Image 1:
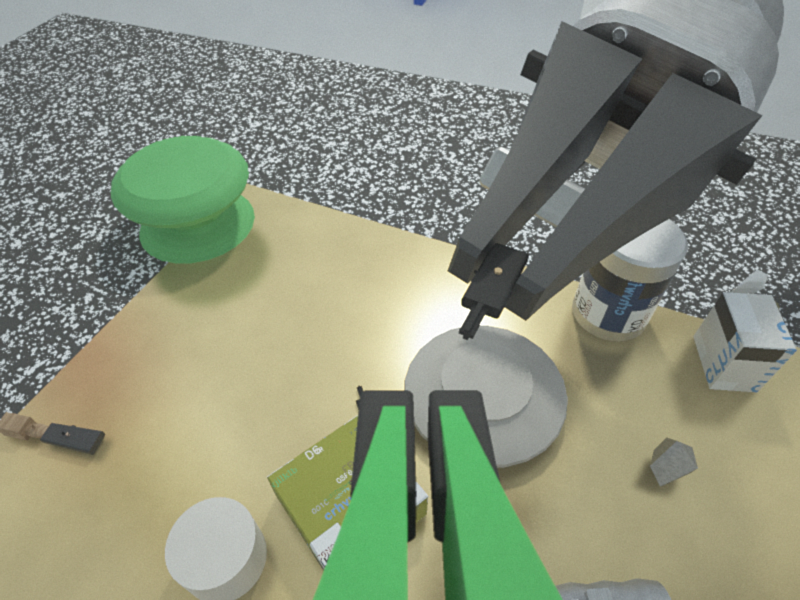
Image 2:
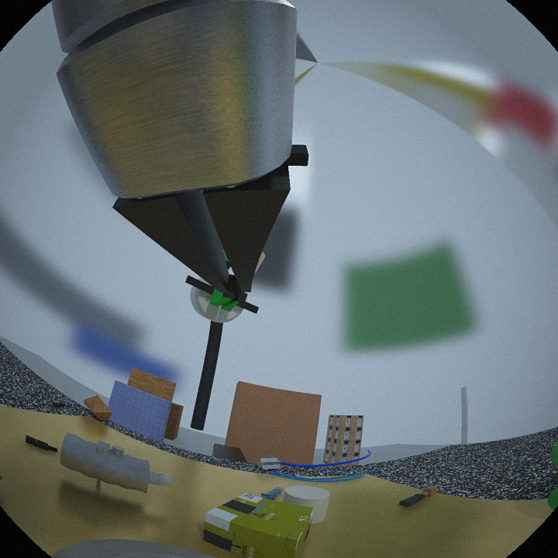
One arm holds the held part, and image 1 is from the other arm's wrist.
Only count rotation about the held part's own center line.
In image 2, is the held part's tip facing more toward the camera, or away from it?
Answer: away
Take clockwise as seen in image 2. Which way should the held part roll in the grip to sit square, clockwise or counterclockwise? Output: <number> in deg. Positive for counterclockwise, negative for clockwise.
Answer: 10
